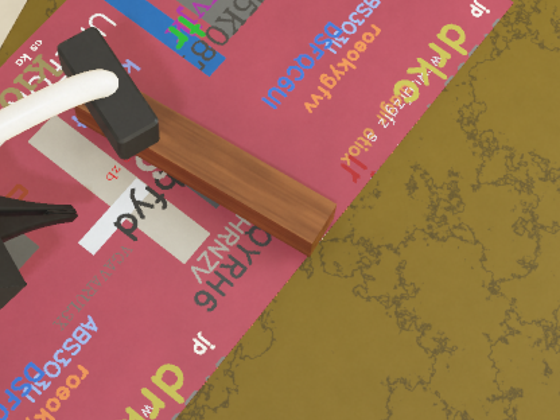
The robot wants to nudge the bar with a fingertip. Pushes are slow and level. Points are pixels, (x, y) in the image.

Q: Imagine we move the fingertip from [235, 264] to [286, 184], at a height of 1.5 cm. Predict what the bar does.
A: It slides, and turns counterclockwise by about 20° (seen from above).
